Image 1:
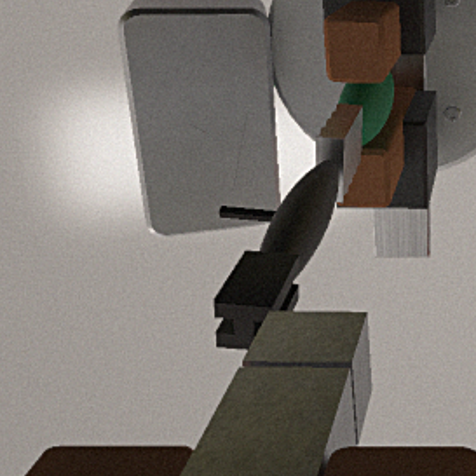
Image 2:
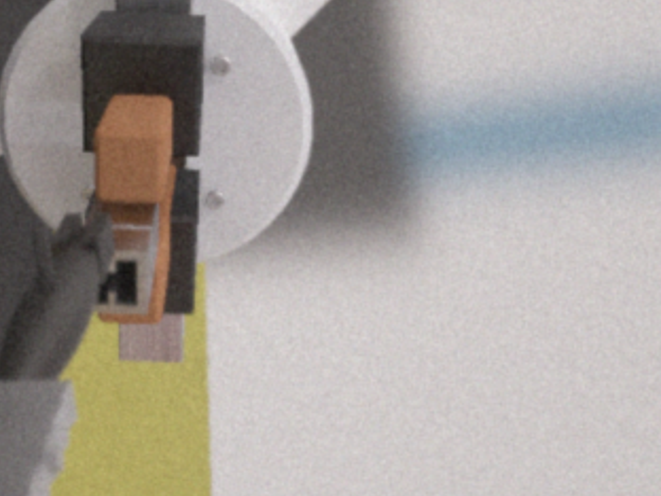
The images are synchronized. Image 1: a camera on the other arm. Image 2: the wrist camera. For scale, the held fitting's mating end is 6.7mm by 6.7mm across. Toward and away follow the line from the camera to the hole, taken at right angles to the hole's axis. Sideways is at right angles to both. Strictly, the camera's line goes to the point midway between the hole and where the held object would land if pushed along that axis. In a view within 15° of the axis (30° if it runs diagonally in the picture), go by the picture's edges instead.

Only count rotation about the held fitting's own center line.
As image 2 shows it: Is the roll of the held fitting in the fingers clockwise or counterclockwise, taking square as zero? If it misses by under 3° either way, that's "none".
counterclockwise
